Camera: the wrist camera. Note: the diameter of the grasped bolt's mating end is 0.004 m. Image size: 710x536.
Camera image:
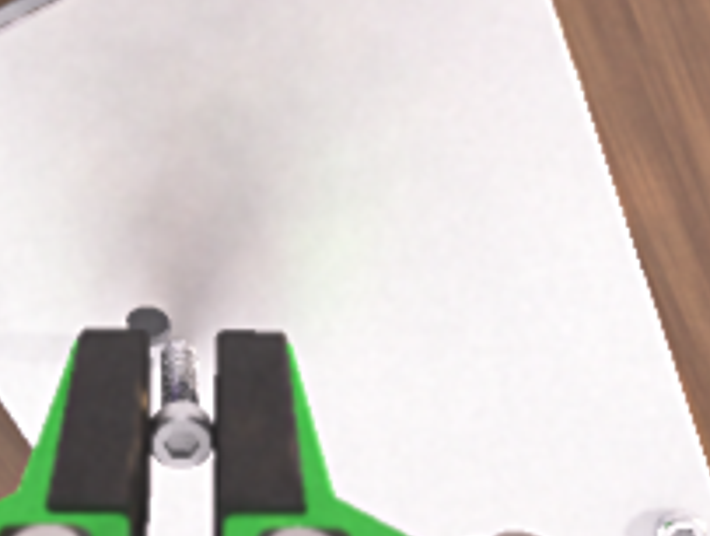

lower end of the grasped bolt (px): (178, 356)
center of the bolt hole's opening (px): (147, 326)
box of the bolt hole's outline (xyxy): [124, 306, 170, 347]
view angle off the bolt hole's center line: 28.7 deg
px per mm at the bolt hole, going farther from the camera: 8.2
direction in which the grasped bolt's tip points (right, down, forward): [-0.05, -0.46, 0.89]
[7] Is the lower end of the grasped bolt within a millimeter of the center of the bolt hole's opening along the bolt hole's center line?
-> yes
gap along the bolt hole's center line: 0.3 mm
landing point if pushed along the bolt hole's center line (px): (178, 355)
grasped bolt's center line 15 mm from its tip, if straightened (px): (175, 433)
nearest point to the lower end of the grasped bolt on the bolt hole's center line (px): (147, 328)
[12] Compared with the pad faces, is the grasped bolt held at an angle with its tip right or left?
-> left
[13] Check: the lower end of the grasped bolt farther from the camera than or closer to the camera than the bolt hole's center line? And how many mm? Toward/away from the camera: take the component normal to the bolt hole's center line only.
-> farther, 3.2 mm
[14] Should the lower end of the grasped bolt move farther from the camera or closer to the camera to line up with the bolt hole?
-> closer
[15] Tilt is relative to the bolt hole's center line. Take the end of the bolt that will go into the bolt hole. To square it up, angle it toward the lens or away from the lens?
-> Toward the lens
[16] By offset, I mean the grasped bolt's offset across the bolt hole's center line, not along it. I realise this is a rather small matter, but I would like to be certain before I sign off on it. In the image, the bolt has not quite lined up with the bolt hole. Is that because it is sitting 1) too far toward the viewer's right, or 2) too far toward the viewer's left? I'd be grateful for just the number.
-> 1
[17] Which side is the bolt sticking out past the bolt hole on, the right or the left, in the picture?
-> right
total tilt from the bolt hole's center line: 3.6 deg
